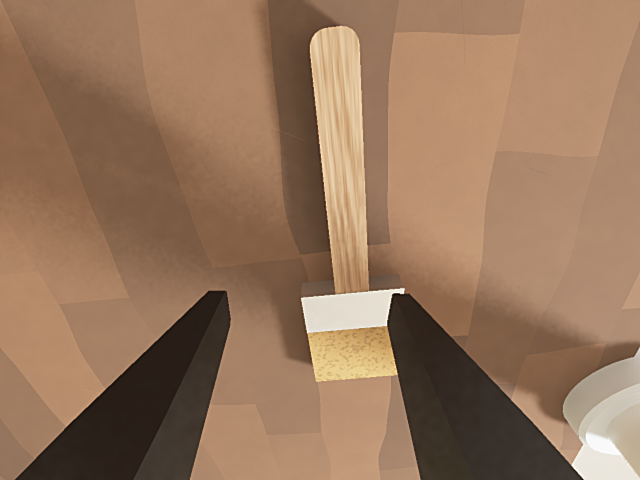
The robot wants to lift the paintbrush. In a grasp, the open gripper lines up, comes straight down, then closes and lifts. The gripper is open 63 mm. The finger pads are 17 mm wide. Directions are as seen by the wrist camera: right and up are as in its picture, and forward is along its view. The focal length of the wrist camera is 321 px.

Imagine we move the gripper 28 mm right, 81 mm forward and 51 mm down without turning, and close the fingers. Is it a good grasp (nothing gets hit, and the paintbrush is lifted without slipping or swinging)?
Yes

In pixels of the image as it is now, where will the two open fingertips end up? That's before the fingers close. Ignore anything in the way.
[307, 358] and [404, 359]

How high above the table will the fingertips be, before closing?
6 mm

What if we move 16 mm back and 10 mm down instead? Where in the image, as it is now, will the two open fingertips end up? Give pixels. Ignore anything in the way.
[215, 345] and [399, 347]

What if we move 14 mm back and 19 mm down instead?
[217, 367] and [397, 369]

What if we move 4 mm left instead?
[219, 305] and [379, 308]

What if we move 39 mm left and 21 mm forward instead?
[155, 296] and [293, 298]

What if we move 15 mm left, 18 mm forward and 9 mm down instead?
[207, 318] and [348, 320]

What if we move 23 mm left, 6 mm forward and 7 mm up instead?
[177, 284] and [331, 287]

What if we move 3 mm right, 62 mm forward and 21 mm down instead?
[264, 319] and [372, 321]
